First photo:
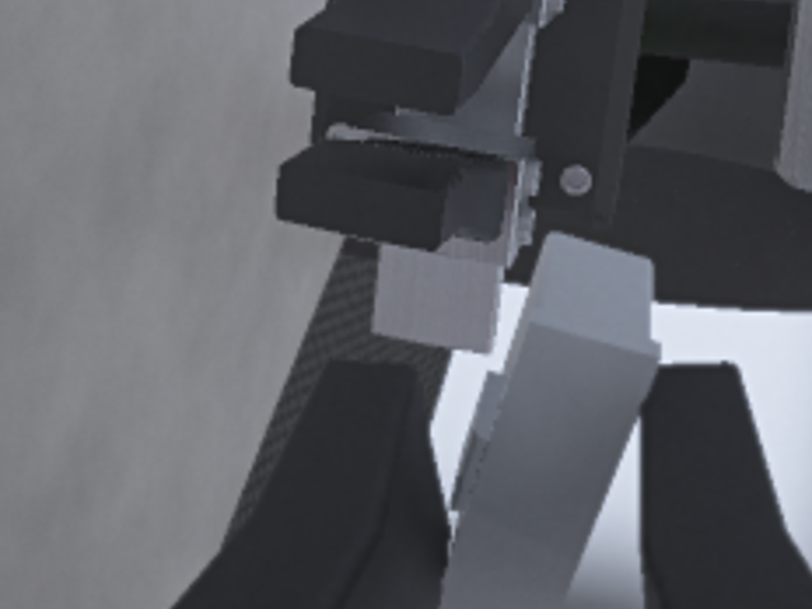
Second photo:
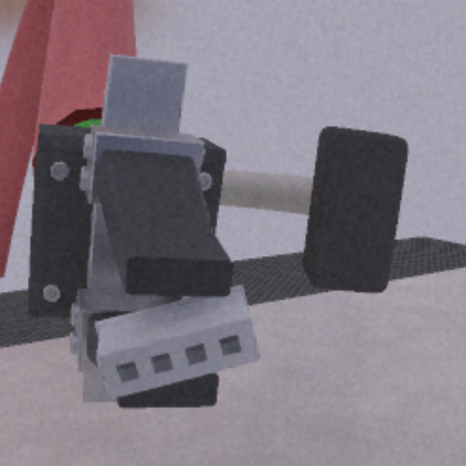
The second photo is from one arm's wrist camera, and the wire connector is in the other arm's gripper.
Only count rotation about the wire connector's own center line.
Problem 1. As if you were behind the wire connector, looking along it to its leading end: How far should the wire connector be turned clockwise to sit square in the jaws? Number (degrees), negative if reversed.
-20
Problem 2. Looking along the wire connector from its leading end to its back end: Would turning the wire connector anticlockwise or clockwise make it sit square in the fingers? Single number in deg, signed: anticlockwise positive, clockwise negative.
-20
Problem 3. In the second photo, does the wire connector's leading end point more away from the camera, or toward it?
Toward
